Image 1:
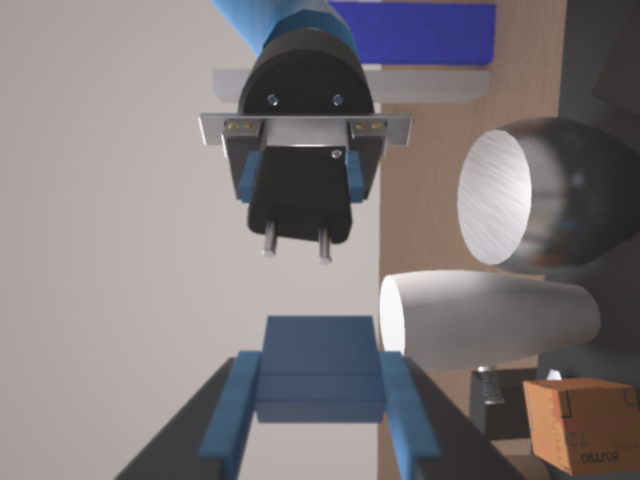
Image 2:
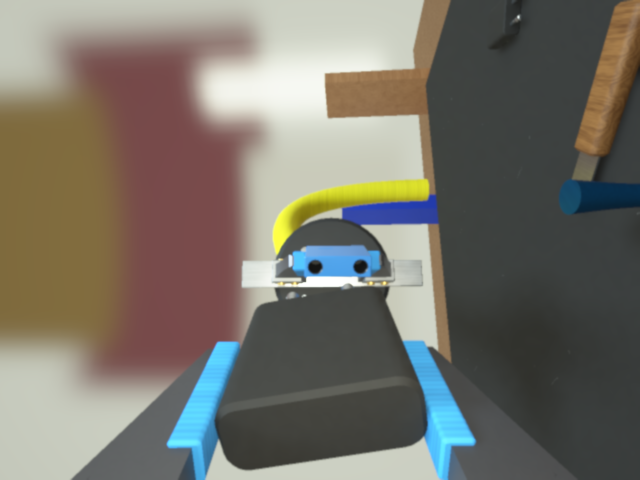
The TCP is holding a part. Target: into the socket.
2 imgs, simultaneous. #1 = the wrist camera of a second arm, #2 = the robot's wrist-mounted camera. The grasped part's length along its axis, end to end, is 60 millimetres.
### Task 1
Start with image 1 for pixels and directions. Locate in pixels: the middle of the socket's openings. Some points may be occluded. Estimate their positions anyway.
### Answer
(319, 326)

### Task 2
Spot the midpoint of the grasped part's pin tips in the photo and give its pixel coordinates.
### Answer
(297, 257)

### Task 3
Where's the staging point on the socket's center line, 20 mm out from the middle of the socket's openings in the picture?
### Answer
(319, 278)

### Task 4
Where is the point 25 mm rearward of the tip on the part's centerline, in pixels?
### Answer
(300, 212)

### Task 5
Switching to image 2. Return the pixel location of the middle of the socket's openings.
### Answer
(338, 267)

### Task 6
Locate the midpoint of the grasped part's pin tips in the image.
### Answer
(320, 292)

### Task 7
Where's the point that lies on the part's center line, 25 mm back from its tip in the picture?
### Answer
(320, 330)

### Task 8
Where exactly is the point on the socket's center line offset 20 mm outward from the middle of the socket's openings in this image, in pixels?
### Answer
(340, 280)

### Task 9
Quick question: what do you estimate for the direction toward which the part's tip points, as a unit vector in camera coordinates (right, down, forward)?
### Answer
[0.00, -0.27, 0.96]

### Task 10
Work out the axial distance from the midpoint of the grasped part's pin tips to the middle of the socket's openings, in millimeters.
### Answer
27.6

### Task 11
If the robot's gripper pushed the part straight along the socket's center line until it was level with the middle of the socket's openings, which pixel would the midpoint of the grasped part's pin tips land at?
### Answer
(320, 272)

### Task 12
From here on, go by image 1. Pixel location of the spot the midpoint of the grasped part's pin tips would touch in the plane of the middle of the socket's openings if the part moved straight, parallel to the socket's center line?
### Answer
(292, 320)

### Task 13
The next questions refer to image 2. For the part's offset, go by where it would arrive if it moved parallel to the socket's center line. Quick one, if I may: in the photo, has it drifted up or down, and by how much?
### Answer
Down, 2.3 mm

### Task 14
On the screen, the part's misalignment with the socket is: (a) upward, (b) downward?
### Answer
(b) downward

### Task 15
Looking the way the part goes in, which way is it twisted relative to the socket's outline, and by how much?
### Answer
Counterclockwise, 10°

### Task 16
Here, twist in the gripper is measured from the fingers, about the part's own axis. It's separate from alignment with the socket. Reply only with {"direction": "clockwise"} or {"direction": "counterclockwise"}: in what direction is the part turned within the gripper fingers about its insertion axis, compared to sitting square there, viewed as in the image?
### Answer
{"direction": "counterclockwise"}

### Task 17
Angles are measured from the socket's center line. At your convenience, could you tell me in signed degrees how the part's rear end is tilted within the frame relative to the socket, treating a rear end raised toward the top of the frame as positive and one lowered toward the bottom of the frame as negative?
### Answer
-6°
